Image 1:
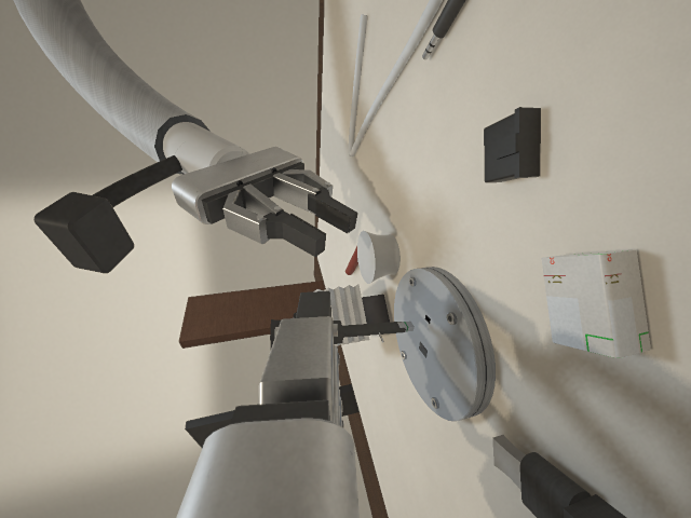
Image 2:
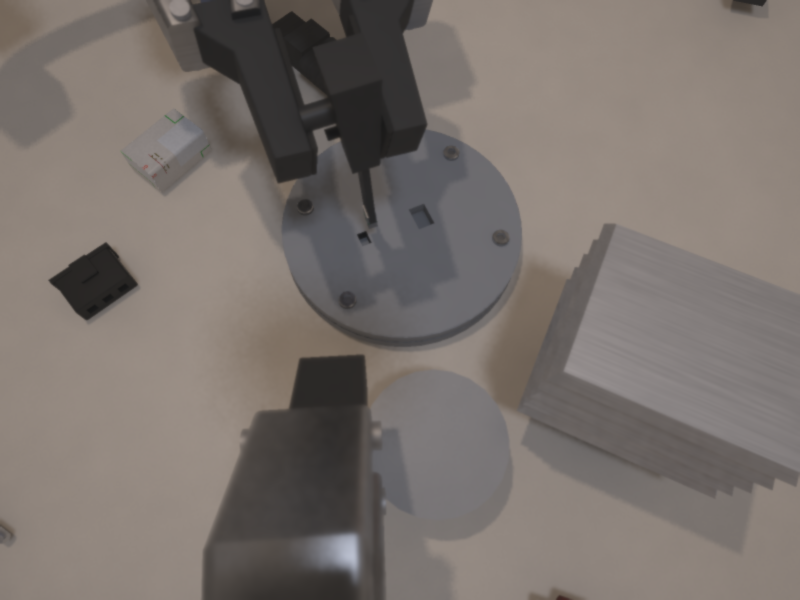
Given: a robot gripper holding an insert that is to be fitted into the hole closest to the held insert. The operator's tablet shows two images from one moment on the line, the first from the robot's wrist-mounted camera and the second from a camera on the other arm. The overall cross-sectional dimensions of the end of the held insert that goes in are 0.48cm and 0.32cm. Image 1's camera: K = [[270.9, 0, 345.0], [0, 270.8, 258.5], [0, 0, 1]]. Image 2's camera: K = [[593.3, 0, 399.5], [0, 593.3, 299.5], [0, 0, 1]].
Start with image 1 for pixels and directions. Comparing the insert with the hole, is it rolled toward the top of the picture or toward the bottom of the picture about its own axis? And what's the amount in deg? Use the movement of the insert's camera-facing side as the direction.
Down, 5°
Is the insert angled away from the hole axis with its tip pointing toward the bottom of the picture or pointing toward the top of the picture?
Down
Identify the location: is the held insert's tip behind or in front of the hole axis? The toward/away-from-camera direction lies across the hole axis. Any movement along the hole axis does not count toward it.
Behind
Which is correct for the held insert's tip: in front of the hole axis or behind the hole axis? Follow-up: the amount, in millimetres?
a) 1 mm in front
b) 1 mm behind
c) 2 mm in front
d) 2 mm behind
d
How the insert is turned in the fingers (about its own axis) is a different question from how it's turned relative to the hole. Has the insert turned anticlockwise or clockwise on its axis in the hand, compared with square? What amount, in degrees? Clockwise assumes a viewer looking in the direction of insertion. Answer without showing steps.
0°
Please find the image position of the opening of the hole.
[427, 319]
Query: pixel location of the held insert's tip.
[412, 326]
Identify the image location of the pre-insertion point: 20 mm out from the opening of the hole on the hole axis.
[396, 324]
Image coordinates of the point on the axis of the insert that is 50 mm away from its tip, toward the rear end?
[325, 332]
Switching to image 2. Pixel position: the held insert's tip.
[371, 221]
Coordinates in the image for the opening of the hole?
[364, 238]
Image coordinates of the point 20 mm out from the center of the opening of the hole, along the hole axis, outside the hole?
[362, 208]
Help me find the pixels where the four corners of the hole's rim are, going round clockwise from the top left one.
[356, 234], [366, 230], [371, 242], [362, 246]
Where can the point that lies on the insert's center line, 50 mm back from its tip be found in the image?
[358, 137]
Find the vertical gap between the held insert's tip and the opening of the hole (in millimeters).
10 mm
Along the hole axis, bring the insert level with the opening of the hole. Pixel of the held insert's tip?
[371, 235]
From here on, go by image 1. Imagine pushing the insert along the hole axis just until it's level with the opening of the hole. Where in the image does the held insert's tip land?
[427, 323]
